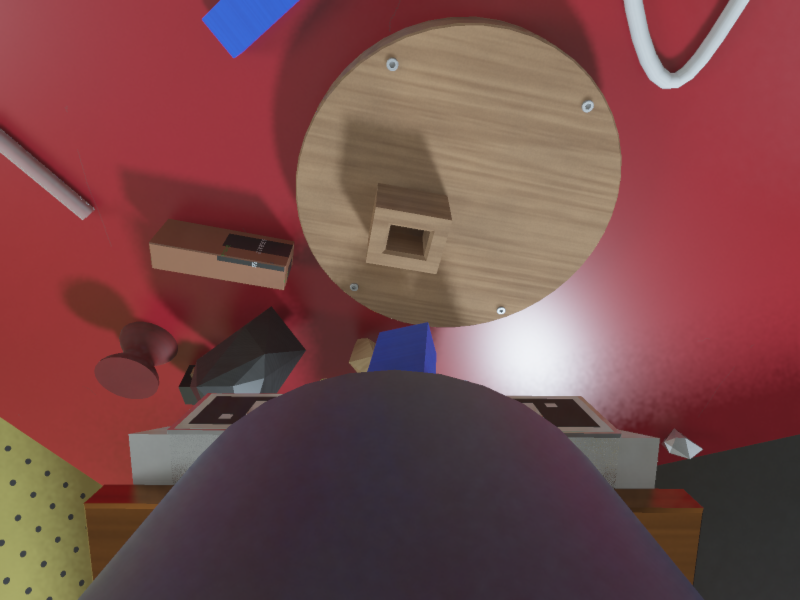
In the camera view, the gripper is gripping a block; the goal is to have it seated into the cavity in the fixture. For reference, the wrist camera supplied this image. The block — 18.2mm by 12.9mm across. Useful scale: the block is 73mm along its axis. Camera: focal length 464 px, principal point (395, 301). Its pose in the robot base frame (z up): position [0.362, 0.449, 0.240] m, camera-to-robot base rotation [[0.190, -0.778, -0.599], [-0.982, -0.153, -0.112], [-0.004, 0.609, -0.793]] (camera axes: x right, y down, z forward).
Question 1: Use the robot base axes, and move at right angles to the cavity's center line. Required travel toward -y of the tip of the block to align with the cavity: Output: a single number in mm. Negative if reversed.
-0.2
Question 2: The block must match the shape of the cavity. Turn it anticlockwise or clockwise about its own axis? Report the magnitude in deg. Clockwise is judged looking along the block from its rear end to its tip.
27.2° clockwise
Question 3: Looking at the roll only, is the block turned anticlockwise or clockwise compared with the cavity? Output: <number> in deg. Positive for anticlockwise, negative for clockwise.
27.2
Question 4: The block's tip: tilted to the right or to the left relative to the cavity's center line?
right
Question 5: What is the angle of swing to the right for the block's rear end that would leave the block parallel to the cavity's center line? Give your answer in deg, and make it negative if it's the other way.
4.7
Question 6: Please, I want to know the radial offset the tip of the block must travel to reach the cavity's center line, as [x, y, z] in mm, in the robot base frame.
[4.9, 0.2, 0.0]
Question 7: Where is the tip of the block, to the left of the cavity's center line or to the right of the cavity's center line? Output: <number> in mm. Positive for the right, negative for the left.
-0.9
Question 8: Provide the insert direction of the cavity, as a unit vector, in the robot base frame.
[0.00, 0.00, -1.00]
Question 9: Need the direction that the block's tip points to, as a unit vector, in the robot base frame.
[-0.27, -0.15, -0.95]
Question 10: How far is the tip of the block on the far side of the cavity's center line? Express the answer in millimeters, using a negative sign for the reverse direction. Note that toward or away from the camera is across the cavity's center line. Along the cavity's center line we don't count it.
4.8
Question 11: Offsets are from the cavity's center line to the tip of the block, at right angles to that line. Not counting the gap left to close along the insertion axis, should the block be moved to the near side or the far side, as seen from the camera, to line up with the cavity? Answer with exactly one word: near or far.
near
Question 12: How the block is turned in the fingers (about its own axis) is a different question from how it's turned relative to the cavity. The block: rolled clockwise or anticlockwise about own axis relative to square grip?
anticlockwise
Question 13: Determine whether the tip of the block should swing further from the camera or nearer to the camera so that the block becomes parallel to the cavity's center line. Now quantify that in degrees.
17.3° nearer
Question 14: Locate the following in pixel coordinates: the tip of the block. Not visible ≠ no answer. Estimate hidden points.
(408, 342)
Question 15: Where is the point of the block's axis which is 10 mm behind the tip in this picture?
(406, 354)
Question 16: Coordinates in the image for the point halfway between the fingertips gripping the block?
(394, 403)
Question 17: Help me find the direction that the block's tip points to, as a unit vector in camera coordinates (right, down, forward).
[0.10, -0.35, 0.93]
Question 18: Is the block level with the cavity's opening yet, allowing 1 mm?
no
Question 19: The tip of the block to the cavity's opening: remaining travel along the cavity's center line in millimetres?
64.4 mm
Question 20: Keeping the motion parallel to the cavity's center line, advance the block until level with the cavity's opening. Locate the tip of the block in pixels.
(405, 251)
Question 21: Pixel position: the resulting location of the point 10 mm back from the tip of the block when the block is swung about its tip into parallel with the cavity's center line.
(408, 361)
